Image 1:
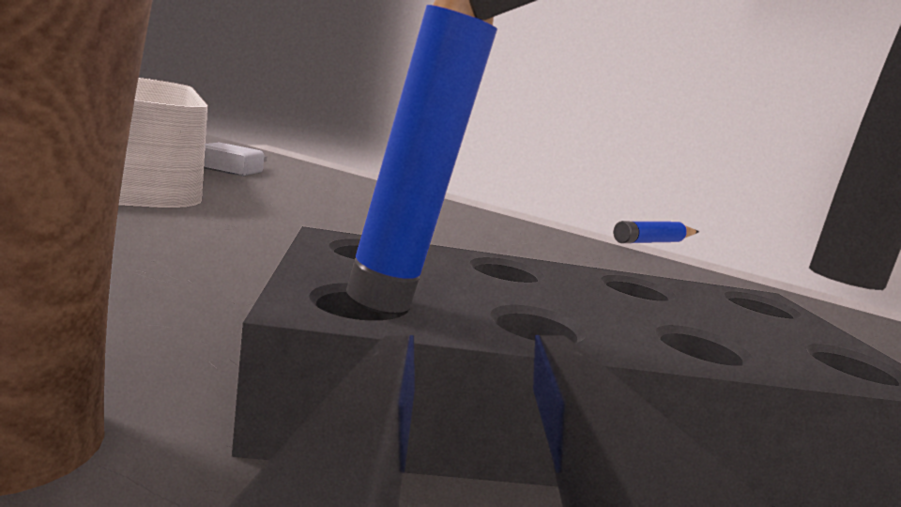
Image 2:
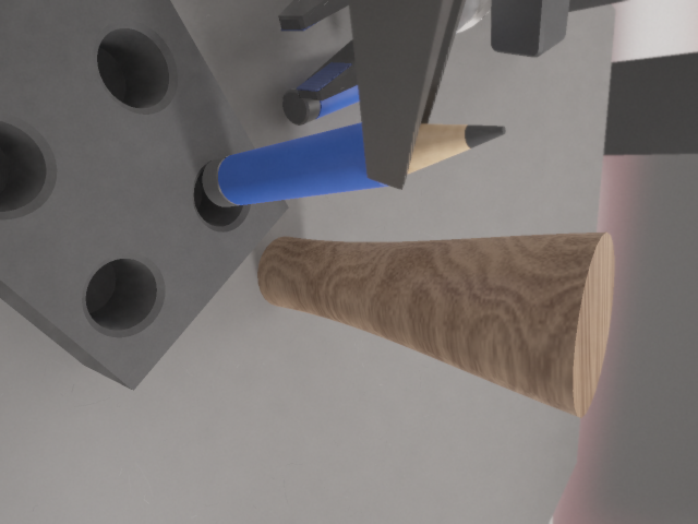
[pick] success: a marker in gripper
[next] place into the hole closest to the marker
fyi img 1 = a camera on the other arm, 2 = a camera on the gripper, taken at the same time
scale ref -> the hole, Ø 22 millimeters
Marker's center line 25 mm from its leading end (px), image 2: (268, 174)
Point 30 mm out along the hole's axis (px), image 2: (284, 198)
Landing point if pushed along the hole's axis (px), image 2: (220, 183)

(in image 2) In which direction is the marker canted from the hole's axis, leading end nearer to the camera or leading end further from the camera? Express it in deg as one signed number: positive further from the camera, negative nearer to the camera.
4.1
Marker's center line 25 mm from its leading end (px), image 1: (405, 208)
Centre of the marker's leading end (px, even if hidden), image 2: (222, 183)
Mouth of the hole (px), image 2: (223, 195)
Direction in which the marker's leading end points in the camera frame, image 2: [-0.75, 0.00, 0.66]

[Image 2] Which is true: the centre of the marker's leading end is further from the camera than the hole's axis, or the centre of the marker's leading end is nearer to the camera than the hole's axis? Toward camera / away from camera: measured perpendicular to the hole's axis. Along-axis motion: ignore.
Nearer

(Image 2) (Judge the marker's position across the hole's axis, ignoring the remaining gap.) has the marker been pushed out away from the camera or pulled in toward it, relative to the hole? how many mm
pulled in toward the camera, 2 mm
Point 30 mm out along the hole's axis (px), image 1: (376, 185)
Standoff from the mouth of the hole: 1 mm
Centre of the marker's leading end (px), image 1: (377, 300)

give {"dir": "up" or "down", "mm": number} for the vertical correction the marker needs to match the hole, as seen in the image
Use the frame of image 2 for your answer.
{"dir": "down", "mm": 4}

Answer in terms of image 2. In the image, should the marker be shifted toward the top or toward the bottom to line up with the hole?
Toward the bottom

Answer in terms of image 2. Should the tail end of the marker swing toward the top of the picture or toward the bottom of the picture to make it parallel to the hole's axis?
Down

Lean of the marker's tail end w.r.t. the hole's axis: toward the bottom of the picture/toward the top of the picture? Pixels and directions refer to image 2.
Up
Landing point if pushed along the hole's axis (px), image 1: (377, 305)
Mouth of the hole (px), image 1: (360, 300)

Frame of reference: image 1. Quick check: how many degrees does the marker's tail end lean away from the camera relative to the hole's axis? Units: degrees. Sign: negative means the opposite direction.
-1.1

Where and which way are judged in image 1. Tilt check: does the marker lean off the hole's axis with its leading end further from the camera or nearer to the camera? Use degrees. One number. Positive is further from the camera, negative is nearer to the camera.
1.1
